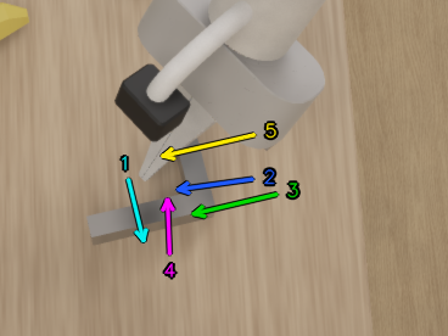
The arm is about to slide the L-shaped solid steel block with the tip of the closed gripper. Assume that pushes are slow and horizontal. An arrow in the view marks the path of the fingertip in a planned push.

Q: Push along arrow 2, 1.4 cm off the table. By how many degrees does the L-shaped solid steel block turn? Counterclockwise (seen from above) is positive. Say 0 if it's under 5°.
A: 0
